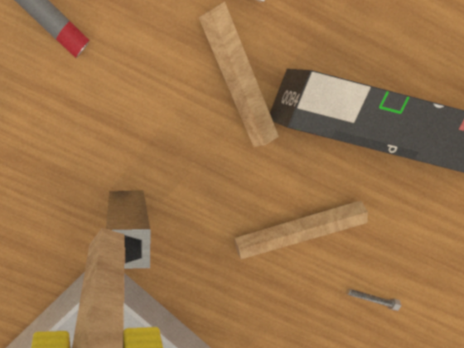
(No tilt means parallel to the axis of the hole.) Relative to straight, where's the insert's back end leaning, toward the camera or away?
It's leaning away from the camera.
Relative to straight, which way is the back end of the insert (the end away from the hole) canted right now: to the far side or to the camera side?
Far side
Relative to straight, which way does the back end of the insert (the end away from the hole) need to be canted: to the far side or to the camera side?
Camera side
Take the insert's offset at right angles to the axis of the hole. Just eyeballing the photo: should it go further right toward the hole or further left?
It should go further right.
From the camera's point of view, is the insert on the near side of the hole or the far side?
The near side.
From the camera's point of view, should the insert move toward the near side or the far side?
Toward the far side.
